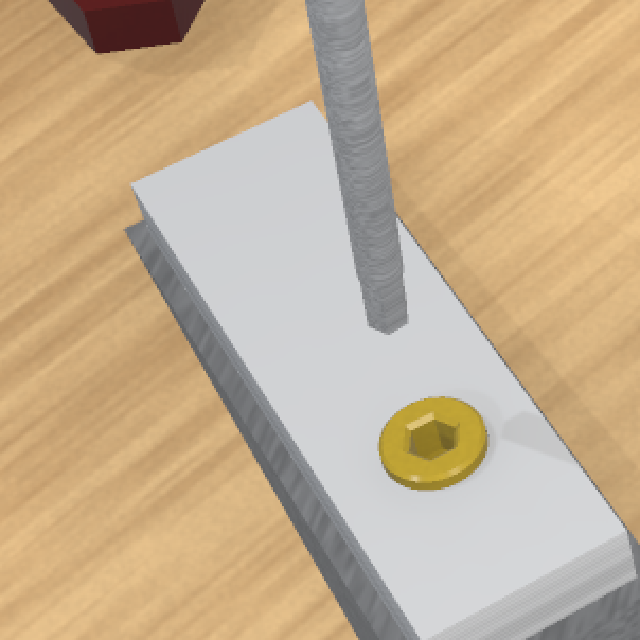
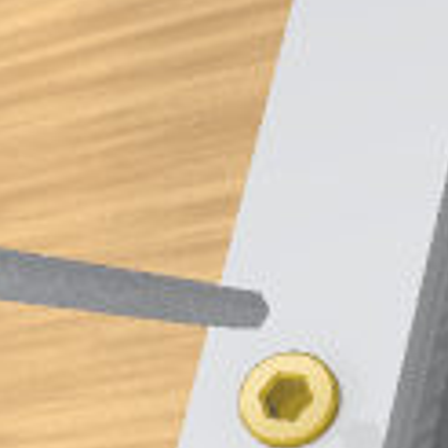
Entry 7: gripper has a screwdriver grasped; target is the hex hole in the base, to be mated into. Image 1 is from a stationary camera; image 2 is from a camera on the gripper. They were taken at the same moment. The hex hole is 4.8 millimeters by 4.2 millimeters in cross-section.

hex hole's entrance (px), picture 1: [431, 436]
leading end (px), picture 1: [387, 315]
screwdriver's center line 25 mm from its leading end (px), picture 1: [367, 192]
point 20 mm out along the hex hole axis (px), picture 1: [389, 295]
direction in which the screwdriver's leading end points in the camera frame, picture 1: [-0.09, 0.43, 0.90]
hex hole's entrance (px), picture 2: [285, 396]
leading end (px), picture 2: [251, 311]
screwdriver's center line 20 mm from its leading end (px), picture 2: [156, 297]
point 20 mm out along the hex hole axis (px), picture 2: [216, 321]
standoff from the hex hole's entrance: 13.6 mm
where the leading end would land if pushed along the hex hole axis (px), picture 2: [296, 362]
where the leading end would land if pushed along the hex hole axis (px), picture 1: [416, 409]
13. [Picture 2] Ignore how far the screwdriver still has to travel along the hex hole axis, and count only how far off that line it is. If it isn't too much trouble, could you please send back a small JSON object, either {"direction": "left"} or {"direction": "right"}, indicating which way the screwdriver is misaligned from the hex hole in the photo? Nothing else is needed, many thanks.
{"direction": "right"}
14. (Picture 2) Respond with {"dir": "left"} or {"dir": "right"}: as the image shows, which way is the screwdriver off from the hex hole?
{"dir": "right"}
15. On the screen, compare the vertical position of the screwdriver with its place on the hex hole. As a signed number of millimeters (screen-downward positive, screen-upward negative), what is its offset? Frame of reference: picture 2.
-3.4 mm
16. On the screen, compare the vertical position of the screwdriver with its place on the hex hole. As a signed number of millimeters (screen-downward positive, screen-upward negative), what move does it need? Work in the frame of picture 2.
+3.4 mm
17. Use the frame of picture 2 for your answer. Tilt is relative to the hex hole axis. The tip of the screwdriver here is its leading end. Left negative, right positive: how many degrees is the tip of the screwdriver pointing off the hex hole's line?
8°
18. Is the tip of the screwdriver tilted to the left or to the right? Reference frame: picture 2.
The tip is tilted to the right.
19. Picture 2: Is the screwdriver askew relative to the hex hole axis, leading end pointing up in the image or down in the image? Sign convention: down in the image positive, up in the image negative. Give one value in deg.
-17
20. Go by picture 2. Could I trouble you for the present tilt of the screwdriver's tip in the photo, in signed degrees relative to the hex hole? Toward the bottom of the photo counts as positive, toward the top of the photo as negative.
-17°
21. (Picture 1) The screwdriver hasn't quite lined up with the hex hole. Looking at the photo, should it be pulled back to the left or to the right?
It should be pulled back to the right.
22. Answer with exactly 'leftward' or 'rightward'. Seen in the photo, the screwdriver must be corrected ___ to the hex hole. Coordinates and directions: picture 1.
rightward
